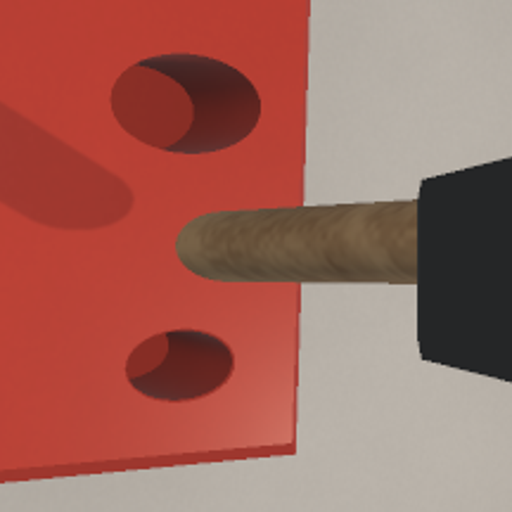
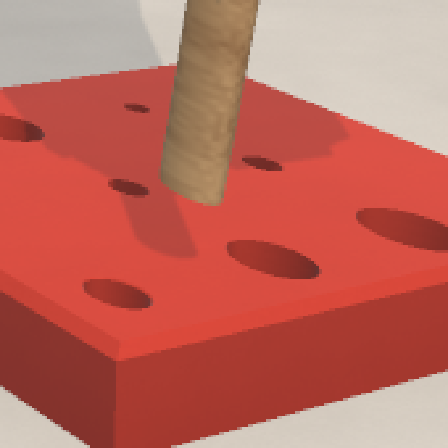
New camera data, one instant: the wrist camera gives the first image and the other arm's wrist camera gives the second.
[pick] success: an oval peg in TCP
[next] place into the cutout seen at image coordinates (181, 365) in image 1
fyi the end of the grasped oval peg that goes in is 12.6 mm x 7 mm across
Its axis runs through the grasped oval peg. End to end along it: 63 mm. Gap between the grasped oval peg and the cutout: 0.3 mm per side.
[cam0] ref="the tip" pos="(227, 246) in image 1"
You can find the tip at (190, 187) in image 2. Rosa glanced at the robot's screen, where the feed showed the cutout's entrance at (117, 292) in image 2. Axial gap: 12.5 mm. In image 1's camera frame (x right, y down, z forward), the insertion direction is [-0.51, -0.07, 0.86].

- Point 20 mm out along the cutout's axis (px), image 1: (281, 393)
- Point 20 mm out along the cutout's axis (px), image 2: (120, 151)
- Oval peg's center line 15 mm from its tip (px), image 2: (208, 82)
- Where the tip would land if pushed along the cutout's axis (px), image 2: (186, 271)
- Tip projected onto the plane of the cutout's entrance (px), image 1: (168, 240)
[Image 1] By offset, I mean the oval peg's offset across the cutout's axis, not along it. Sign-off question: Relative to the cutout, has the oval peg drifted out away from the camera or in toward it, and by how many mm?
In toward the camera, 4.5 mm
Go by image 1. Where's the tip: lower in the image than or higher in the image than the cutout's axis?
Higher
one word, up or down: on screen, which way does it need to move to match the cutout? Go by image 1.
down
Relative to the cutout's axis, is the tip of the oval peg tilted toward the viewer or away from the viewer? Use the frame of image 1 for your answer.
Toward
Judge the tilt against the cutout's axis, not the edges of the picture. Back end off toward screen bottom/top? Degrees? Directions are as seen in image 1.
Toward screen top, 5°
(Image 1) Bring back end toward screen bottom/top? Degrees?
Toward screen bottom, 5°
